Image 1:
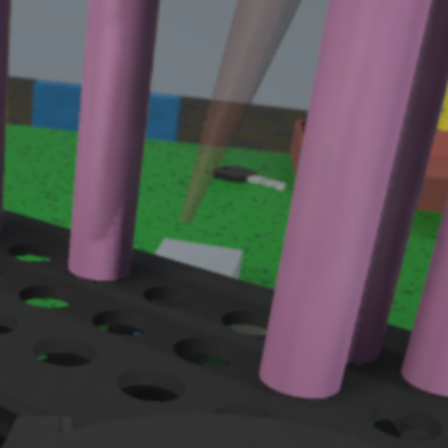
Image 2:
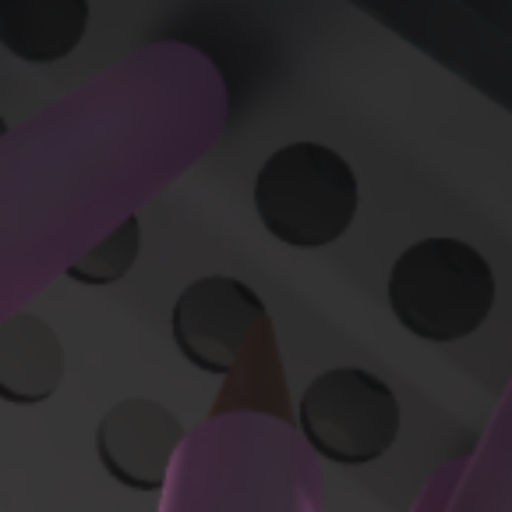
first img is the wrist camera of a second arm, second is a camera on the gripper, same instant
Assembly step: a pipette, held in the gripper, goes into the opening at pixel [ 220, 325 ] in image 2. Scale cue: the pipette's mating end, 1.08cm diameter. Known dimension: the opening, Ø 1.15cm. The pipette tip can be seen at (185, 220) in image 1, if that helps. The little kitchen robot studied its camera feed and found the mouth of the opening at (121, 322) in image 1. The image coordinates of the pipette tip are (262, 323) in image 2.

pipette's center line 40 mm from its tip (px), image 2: (246, 462)
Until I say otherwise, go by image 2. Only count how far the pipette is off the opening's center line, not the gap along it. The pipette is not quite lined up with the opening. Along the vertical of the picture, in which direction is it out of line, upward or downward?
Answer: Upward
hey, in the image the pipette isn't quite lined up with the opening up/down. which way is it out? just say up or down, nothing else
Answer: up
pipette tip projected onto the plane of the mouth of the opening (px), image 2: (305, 273)
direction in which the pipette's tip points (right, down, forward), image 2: [0.16, -0.46, 0.87]
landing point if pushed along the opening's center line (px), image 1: (172, 313)
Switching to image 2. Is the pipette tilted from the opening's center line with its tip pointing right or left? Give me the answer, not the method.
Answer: left
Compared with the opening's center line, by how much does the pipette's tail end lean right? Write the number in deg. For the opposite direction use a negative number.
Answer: 12.6
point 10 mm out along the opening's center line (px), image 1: (127, 273)
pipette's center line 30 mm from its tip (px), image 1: (246, 60)
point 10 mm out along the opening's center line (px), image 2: (195, 352)
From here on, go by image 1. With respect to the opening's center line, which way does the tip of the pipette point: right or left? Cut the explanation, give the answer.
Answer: left
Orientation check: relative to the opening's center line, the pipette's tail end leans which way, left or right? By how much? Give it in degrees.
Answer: right, 12.6°
